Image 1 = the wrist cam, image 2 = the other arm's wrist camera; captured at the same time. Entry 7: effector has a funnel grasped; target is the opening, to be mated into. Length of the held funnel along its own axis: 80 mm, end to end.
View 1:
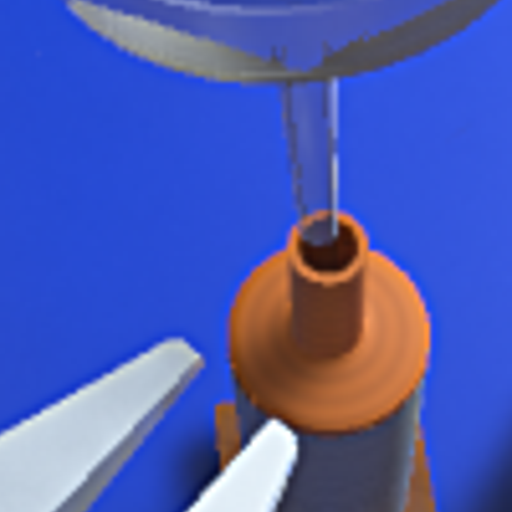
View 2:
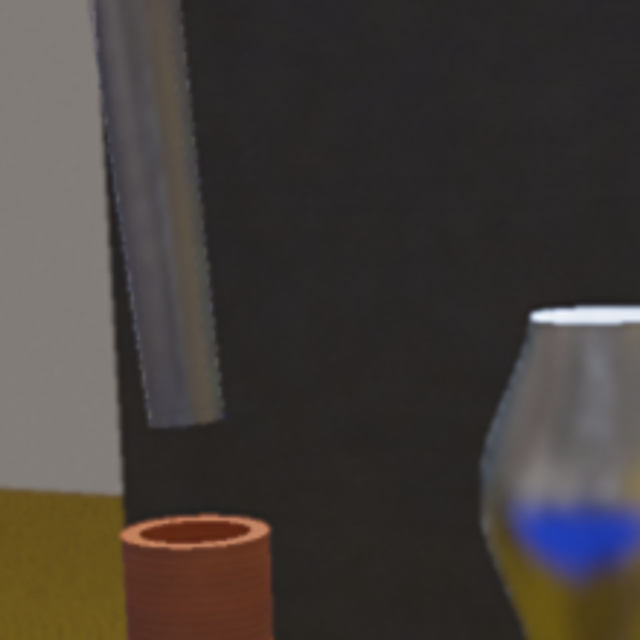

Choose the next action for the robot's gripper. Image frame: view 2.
Tilt the funnel's back end 5 degrees right and 2 degrees closer to the camera, pivoting on its lower end. Move the funnel 1.7 mm farther from the camera. Then push it straight in.
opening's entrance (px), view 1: (328, 246)
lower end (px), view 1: (318, 227)
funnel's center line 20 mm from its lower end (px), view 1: (311, 144)
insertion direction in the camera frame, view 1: [0.07, 0.47, 0.88]
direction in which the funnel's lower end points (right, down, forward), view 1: [0.10, 0.54, 0.84]
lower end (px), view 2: (186, 421)
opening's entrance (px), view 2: (195, 531)
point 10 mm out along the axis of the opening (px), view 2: (188, 395)
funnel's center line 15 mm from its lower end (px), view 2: (159, 207)
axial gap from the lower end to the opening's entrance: 8.4 mm
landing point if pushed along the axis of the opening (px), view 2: (192, 536)
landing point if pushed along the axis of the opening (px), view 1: (318, 254)
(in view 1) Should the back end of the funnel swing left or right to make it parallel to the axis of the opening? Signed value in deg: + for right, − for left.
2
